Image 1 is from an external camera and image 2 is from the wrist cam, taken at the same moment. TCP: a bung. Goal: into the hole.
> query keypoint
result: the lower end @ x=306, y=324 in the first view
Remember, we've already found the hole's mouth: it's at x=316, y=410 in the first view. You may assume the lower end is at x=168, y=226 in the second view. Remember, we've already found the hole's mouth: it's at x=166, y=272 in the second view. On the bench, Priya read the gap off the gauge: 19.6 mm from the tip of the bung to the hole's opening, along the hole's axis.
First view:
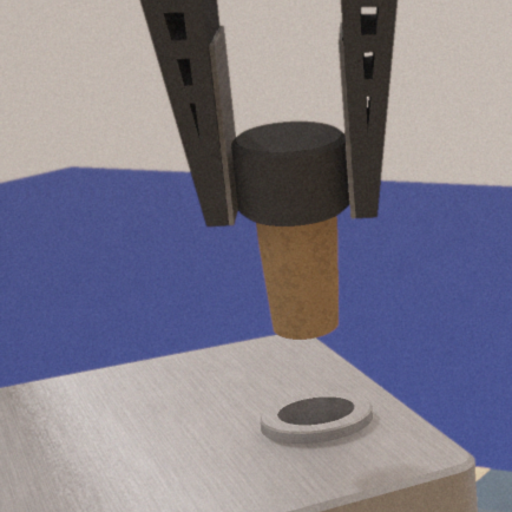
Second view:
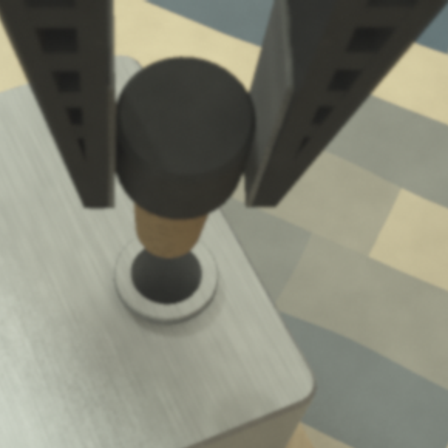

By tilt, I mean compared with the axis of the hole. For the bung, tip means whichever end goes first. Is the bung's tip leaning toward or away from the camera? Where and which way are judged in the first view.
It's leaning away from the camera.
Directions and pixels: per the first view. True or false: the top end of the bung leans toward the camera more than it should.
True
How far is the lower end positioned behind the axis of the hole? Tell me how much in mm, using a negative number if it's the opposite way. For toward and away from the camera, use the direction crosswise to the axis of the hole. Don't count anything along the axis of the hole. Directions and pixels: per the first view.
-0.6
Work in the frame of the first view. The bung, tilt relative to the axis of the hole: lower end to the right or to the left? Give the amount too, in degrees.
0.3° right
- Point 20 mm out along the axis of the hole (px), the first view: x=309, y=322
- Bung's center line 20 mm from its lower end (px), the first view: x=298, y=237
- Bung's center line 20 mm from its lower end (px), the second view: x=175, y=180
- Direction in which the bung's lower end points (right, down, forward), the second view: [-0.02, 0.25, 0.97]
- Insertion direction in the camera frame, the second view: [-0.01, 0.40, 0.92]
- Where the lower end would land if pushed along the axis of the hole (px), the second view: x=163, y=275
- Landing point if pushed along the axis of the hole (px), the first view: x=313, y=411
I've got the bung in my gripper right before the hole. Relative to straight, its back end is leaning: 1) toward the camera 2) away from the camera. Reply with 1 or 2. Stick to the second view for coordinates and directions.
1
